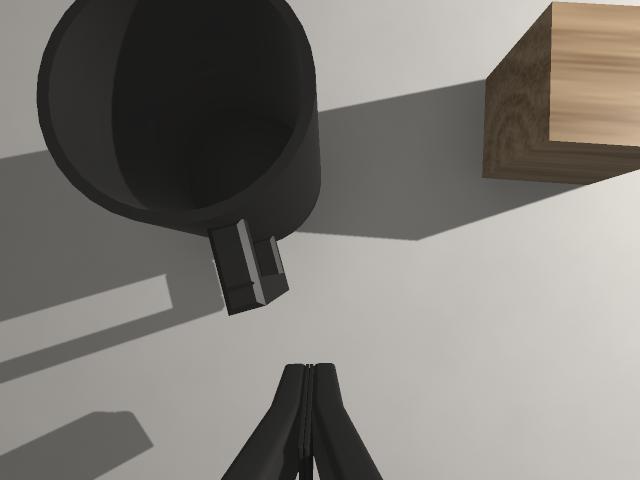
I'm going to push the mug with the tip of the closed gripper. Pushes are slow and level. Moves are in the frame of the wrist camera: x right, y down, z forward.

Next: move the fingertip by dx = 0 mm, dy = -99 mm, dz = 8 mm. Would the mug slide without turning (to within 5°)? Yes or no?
No
